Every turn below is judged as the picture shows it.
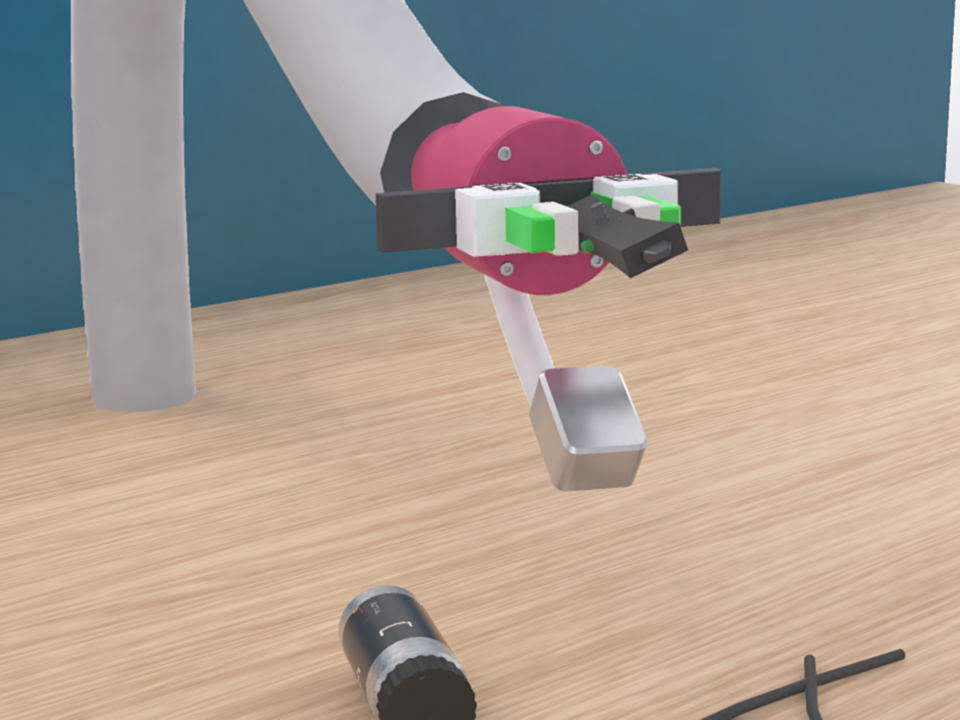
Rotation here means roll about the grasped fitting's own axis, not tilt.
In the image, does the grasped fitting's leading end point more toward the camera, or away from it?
Toward
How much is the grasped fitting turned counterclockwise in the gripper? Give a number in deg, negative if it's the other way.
+20
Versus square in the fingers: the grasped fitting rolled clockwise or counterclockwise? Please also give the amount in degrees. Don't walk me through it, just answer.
20° counterclockwise
